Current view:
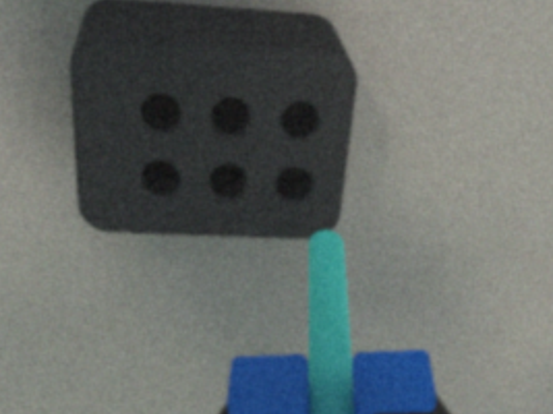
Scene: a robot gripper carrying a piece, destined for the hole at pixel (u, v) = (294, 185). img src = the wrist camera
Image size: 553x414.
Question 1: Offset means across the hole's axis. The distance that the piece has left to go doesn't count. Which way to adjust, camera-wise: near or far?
Far.

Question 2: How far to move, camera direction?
12.7 mm away from the camera.

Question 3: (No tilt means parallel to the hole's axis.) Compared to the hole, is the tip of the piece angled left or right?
Right.

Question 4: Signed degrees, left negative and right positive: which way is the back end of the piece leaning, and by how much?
-6°
